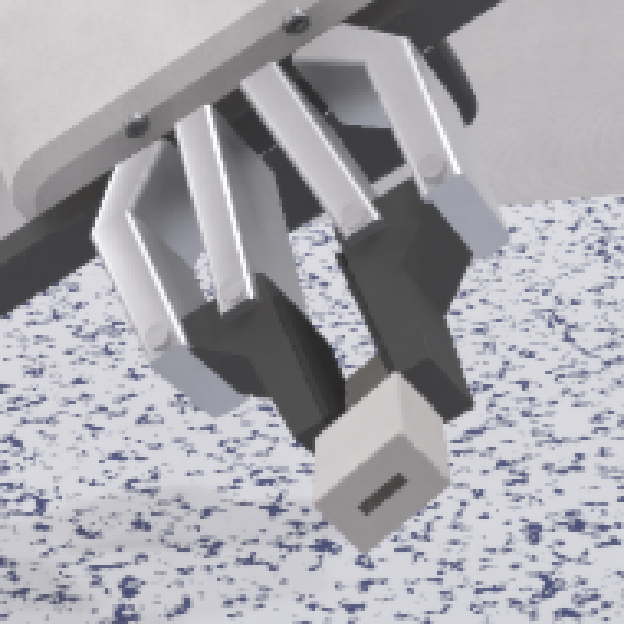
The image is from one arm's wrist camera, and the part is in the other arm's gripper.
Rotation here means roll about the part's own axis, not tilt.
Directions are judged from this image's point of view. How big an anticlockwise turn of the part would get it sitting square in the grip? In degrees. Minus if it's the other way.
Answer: -9.5
